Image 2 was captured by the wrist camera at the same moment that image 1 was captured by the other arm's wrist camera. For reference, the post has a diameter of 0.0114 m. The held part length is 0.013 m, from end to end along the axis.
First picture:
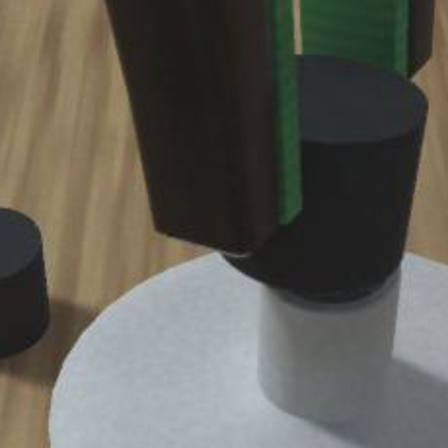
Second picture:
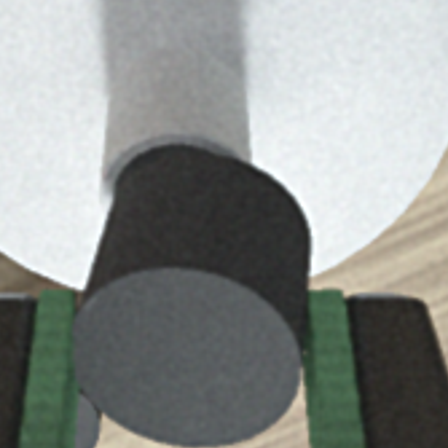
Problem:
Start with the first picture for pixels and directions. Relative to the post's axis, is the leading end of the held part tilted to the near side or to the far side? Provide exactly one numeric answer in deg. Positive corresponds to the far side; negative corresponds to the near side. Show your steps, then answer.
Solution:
Leading end at (308,243)
10 mm back along its center line: (322,128)
If it were straight, that would be at (314,136)
The difference has a component of 9.4 px to the far side
At about 7.66 px/mm, that's 9.4 / 7.66 = 1.2 mm
Its rear end leans asin(1.2 / 10) = 7° that way, so its leading end points to the near side
Final answer: -7
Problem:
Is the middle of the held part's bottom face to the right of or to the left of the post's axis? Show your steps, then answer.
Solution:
Leading end at (308,243), post at (330,265)
Gap along the axis ≈ 3.5 mm
Pushed straight on, it lands at (306,278)
Its miss has a component of 22.9 px left
Scale that way ≈ 12.65 px/mm
Offset = 22.9 / 12.65 = 1.8 mm
Final answer: Left
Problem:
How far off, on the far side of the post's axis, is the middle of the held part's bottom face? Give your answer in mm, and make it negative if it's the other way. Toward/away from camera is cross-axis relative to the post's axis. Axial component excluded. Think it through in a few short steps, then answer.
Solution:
The first picture: leading end at (308,243), post at (330,265)
The second picture: leading end at (208,236), post at (176,197)
Let g be the gap along the axis, d the offset away from the first picture's camera, and s the offset to the right in the first picture
s ≈ -1.8 mm
In the first picture it looks 1.6 mm out along the axis: 0.78 g + 0.63 d + 0.01 s = 1.6
In the second picture it looks 2.3 mm across the axis (right is positive): -0.9 d - 0.44 s = 2.3
Solving: g = 3.4 mm, d = -1.7 mm
Final answer: -1.7
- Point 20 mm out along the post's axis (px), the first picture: (345,45)
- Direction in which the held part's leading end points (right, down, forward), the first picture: [-0.02, 0.81, 0.58]
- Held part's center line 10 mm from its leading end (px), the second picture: (189,333)
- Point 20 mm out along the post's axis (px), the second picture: (173,398)
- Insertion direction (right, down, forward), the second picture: [-0.01, -0.45, 0.89]
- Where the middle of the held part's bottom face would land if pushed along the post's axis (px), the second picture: (208,207)
